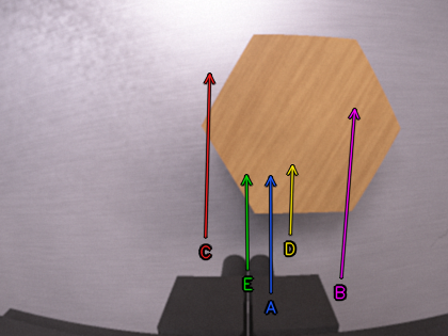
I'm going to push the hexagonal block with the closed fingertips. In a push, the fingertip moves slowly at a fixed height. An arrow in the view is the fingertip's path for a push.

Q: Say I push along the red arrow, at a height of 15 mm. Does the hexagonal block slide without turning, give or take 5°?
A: No.
